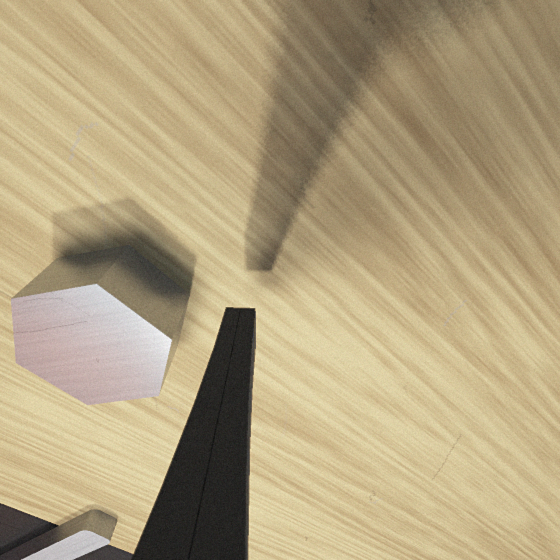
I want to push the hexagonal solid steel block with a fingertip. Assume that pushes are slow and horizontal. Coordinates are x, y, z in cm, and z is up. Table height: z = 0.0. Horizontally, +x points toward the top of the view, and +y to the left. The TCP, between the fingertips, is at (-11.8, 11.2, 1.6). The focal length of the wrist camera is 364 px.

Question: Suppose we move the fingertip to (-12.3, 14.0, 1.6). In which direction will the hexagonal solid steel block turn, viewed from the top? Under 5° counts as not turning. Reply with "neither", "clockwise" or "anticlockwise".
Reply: neither

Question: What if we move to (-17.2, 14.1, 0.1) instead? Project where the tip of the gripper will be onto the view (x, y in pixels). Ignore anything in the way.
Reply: (175, 408)

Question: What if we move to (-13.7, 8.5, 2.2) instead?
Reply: (341, 391)

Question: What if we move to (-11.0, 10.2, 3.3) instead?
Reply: (281, 345)

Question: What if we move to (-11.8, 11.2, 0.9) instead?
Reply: (244, 306)
